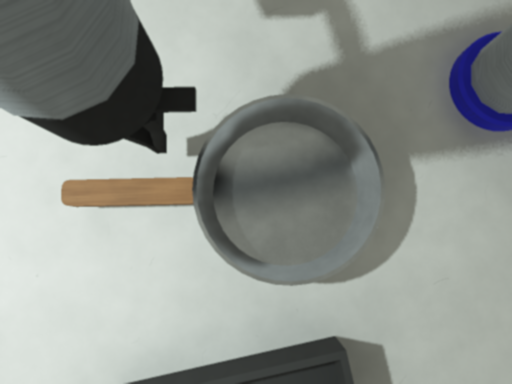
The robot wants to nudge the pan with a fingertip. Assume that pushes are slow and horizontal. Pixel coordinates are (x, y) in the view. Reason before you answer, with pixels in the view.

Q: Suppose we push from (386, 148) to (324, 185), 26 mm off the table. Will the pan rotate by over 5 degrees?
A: Center of mass: (277, 191)
Looking along the push, its line passes 18 mm left of the center of mass.
Pushing on the left turns it clockwise.
Answer: Yes
